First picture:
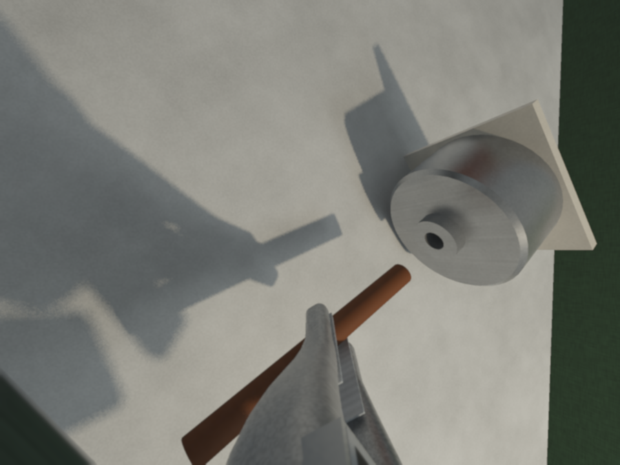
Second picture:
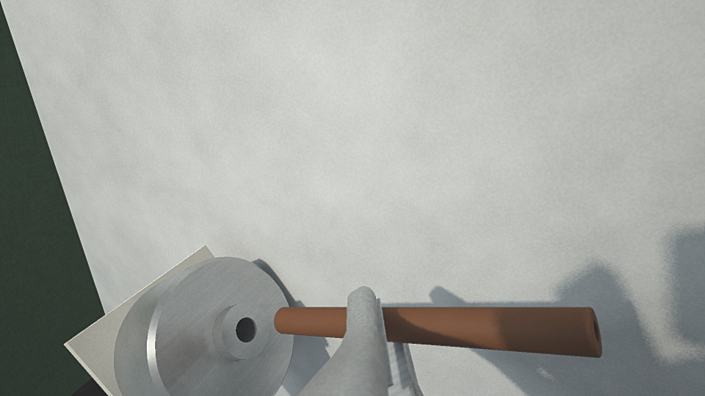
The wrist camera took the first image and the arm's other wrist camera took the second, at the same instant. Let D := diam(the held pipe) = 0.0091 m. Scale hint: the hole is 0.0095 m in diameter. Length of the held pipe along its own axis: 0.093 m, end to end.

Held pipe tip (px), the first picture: (401, 273)
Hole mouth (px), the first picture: (433, 241)
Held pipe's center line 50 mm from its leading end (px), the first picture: (313, 348)
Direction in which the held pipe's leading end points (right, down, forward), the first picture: [0.75, -0.44, 0.49]
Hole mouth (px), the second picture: (246, 329)
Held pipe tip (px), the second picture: (284, 320)
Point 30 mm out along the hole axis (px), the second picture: (295, 317)
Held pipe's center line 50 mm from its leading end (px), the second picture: (403, 324)
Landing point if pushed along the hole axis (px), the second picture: (246, 329)
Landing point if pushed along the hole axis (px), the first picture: (434, 241)
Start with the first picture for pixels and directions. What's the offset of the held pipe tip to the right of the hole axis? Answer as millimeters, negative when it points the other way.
0
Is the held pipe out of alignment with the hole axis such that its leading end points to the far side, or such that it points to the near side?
Far side
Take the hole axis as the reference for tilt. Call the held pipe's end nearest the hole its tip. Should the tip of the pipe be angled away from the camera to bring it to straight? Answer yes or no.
no
